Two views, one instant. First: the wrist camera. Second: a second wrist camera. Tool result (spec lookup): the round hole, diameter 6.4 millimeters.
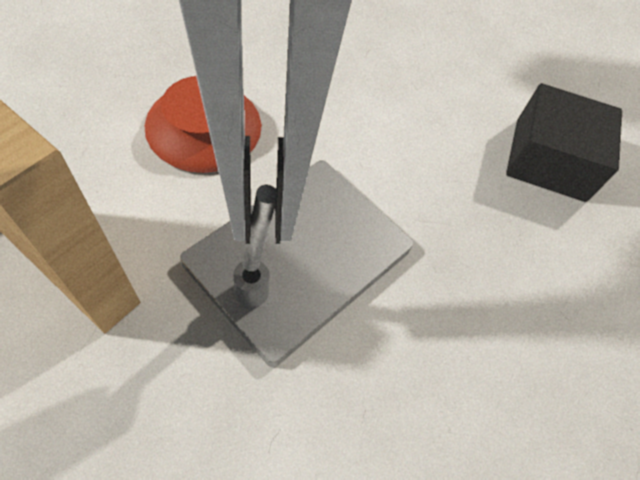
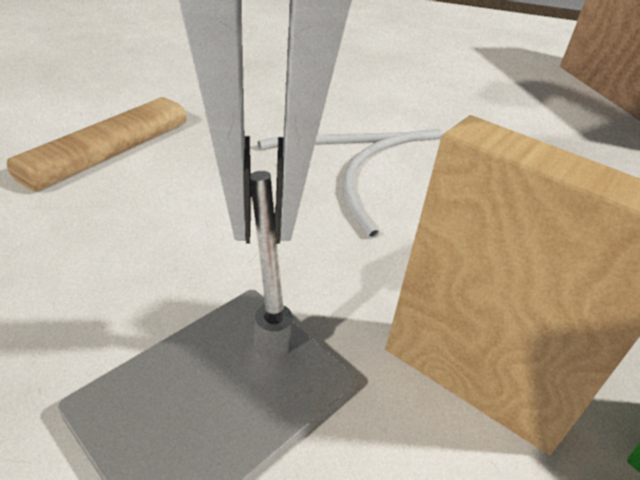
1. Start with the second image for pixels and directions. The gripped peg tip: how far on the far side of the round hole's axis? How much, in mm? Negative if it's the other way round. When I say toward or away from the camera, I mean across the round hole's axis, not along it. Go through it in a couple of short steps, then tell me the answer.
The second image: leading end at (274, 307), round hole at (273, 316)
The first image: leading end at (251, 263), round hole at (251, 275)
Let g be the gap along the axis, d the offset away from the second image's camera, and s the offset to the right in the second image
s ≈ 0.1 mm
In the second image it looks 2.9 mm out along the axis: 0.66 g + 0.75 d = 2.9
In the first image it looks 3.9 mm out along the axis: 0.43 g - 0.9 d + 0.09 s = 3.9
Solving: g = 6.0 mm, d = -1.4 mm
Answer: -1.4
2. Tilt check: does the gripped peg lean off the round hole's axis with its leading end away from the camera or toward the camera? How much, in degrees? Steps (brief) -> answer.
If it were straight, the gripped peg would be seen about 42° from end-on
It's seen about 47° from end-on
Its upper end leans 47 - 42 = 5° away from the camera, so its leading end points toward the camera
Answer: toward, 5°
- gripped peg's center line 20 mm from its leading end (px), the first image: (257, 237)
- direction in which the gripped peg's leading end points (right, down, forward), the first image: [-0.21, 0.42, 0.89]
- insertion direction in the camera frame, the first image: [-0.10, 0.49, 0.87]
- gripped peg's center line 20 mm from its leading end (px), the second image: (268, 255)
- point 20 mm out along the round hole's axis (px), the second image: (275, 270)
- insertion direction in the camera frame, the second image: [-0.08, 0.76, 0.64]
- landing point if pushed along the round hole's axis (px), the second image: (274, 320)
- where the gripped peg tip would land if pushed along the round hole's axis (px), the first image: (251, 271)
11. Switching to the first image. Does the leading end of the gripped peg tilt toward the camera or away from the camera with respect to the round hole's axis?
away
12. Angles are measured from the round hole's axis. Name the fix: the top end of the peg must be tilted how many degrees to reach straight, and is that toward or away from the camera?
5 degrees away from the camera
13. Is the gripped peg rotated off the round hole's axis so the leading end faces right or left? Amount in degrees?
left, 6°
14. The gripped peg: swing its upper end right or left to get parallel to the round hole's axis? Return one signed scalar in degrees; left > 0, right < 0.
6
